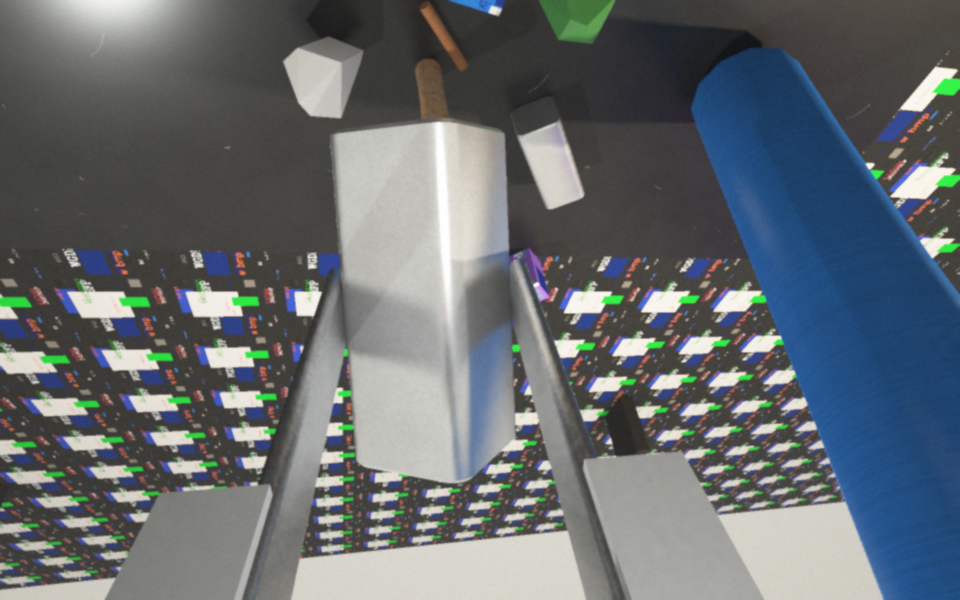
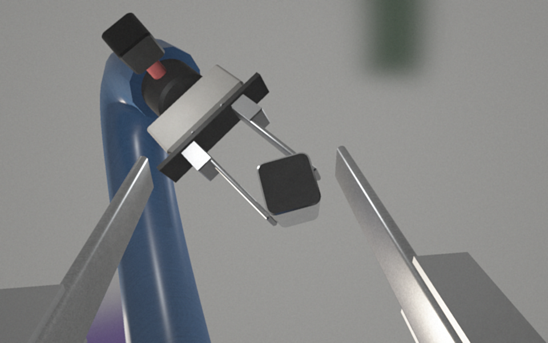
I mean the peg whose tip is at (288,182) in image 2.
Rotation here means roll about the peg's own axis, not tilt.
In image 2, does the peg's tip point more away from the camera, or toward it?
Toward

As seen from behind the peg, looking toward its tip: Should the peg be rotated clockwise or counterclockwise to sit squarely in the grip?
Clockwise

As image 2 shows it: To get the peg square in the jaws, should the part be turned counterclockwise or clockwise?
Counterclockwise

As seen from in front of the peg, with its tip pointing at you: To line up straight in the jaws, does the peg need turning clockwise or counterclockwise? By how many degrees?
31° counterclockwise
